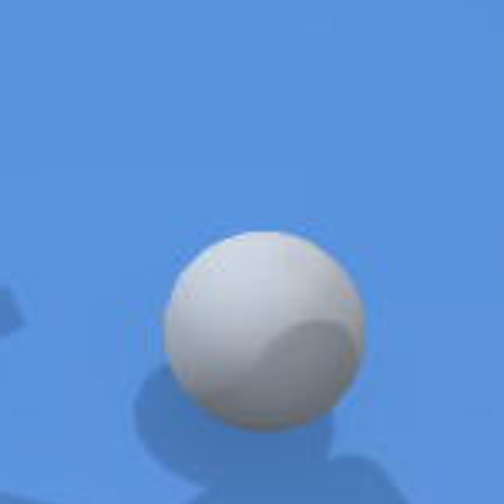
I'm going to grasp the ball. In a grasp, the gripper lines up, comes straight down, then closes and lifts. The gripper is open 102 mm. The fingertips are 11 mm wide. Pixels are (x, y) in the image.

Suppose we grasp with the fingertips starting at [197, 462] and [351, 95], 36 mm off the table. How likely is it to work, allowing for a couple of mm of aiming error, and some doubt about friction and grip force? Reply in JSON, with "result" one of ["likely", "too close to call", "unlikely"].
{"result": "unlikely"}
